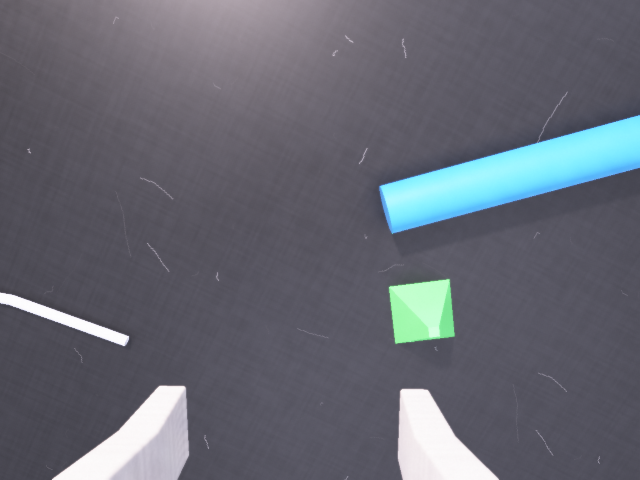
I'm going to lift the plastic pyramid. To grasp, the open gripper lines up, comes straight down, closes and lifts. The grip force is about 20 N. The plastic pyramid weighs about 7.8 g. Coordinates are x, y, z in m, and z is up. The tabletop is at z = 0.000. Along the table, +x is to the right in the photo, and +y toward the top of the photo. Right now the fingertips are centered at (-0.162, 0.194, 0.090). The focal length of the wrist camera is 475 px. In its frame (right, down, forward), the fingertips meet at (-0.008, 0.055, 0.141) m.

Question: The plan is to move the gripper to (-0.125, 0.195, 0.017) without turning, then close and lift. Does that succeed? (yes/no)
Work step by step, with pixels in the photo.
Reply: Open fingertips: (318, 330) and (458, 332)
Their height above the table: 0.017 m
Way in: clear.
The fingers overlap it by 0.010 m from their tips.
Width at the pads: 0.013 m
Once gripped, the pads press on it about 25° from head-on.
Weight: about 7.8 g
Center of mass: (425, 317), 0.000 m horizontally from the middle of where it's gripped
The pads can hold that.
Answer: yes
